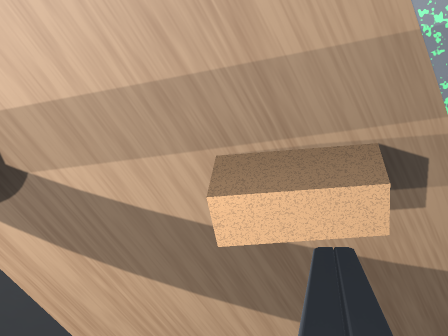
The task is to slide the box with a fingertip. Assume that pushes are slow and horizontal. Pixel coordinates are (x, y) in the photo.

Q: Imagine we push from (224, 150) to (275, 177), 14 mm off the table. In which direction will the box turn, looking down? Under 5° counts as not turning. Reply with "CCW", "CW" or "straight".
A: CCW
